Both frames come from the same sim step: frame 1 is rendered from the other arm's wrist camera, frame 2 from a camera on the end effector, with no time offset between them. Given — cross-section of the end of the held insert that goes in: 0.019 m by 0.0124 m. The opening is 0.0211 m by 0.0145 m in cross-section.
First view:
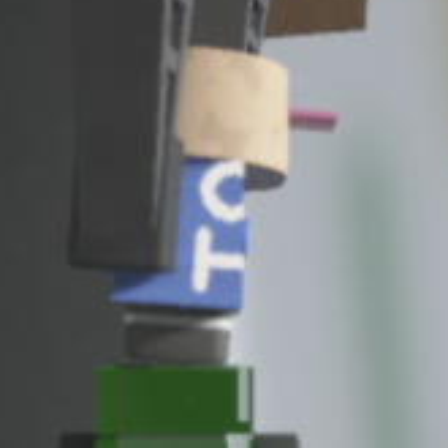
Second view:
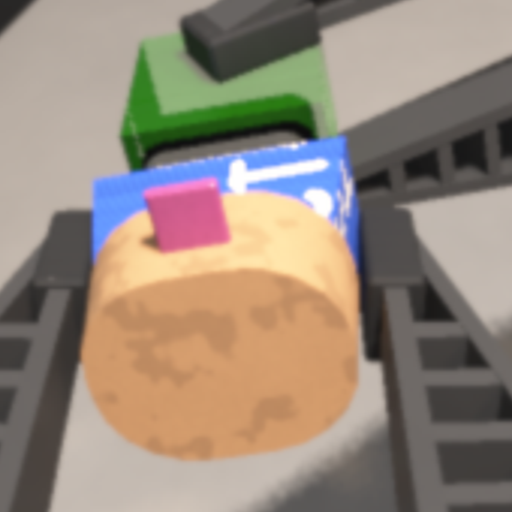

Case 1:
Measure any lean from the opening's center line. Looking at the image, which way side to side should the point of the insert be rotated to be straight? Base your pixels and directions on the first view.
Right
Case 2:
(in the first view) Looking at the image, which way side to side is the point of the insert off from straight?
Left
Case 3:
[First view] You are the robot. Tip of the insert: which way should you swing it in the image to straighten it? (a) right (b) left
a
